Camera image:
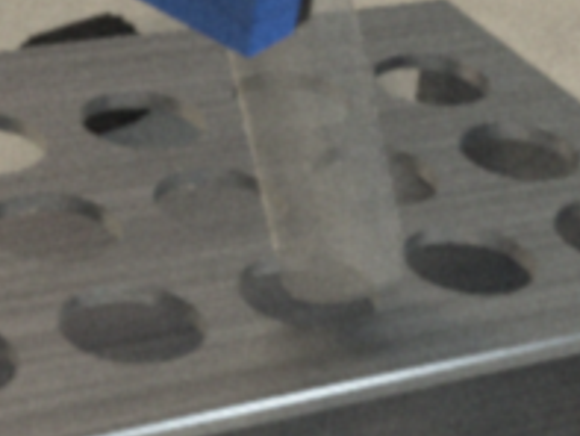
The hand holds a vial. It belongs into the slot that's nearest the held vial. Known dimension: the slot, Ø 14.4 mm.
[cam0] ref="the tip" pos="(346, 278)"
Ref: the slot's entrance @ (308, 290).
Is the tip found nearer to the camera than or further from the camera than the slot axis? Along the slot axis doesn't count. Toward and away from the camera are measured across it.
Nearer
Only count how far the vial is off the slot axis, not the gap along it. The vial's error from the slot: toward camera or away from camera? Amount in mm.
Toward camera, 2.9 mm.
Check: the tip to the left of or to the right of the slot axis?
Right
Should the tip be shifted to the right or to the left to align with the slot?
Left
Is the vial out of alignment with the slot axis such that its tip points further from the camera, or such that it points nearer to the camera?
Nearer
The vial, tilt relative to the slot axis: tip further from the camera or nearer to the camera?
Nearer
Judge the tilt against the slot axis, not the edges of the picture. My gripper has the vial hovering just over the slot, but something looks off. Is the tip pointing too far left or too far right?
Too far right.
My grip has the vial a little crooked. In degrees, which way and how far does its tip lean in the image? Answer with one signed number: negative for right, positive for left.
-19°
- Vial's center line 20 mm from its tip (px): (303, 87)
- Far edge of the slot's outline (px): (313, 255)
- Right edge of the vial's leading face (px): (401, 269)
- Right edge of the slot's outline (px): (379, 299)
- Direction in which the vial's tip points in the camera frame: [0.20, 0.87, 0.45]
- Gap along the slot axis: 3.6 mm
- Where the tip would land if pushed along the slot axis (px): (341, 309)
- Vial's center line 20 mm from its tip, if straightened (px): (372, 93)
